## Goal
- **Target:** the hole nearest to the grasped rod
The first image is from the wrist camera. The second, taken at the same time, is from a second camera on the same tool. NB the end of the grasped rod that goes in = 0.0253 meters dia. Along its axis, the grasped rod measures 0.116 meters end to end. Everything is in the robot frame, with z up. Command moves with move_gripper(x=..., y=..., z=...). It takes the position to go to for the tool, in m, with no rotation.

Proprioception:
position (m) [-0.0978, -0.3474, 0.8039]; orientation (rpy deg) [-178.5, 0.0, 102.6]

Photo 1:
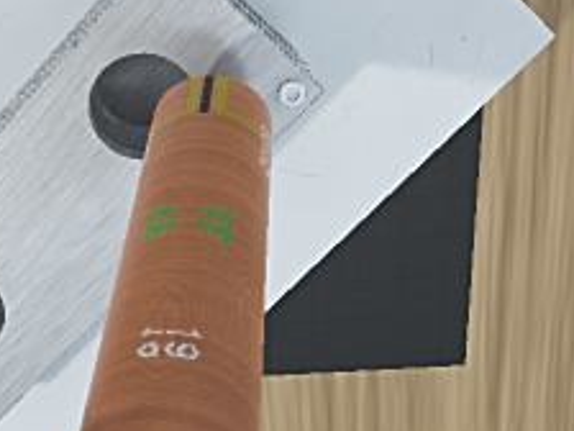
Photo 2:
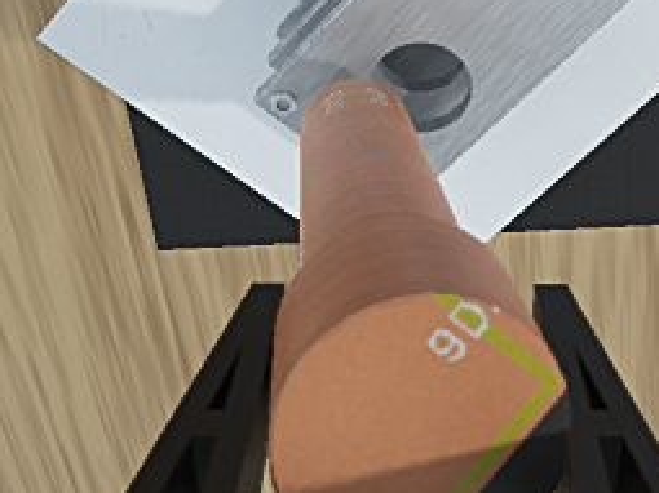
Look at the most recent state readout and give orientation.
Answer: [-178.5, 0.0, 102.6]
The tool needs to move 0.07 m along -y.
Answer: move_gripper(x=-0.0978, y=-0.4174, z=0.8039)
